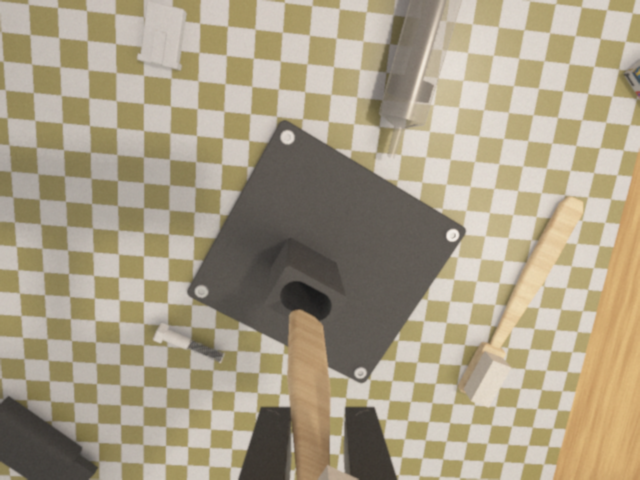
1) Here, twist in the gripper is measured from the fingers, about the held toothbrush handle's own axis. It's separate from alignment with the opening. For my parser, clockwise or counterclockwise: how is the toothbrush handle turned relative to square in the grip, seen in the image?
clockwise

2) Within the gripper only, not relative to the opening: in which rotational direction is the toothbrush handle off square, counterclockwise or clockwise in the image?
Clockwise
